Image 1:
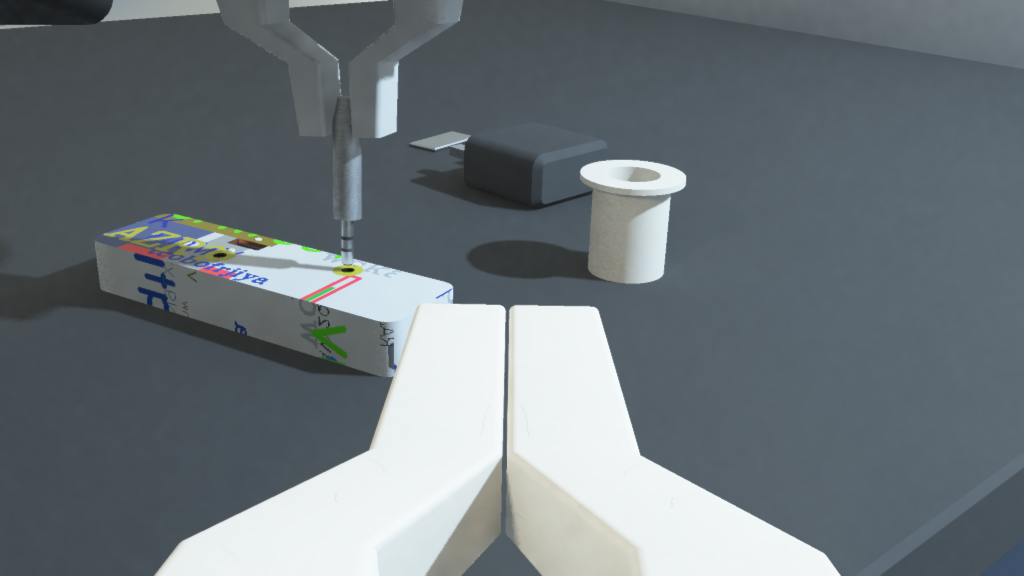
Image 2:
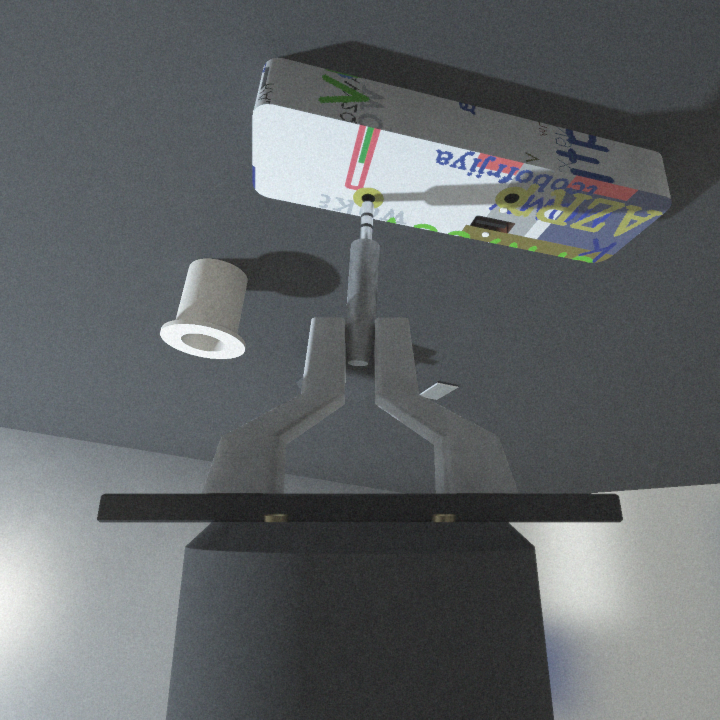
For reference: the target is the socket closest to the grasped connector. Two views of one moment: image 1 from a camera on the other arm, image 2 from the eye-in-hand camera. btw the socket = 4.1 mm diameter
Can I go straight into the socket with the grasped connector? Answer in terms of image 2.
No. Swing the grasped connector's rear end 5° towards the camera, pivoting on its leading end. Then slide it straight in.
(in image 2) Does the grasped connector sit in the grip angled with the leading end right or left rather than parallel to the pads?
right
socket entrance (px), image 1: [347, 270]
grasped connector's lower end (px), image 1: [347, 264]
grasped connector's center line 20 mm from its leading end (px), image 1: [347, 197]
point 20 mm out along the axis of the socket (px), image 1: [346, 204]
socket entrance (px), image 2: [368, 198]
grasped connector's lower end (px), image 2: [368, 203]
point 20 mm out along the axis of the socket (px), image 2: [363, 256]
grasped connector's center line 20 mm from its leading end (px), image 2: [364, 265]
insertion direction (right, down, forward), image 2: [0.08, -0.92, 0.38]
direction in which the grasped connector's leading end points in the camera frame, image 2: [0.06, -0.95, 0.30]
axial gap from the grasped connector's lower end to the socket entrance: 1.8 mm
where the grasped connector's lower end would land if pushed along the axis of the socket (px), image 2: [368, 198]
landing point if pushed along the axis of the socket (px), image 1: [347, 270]
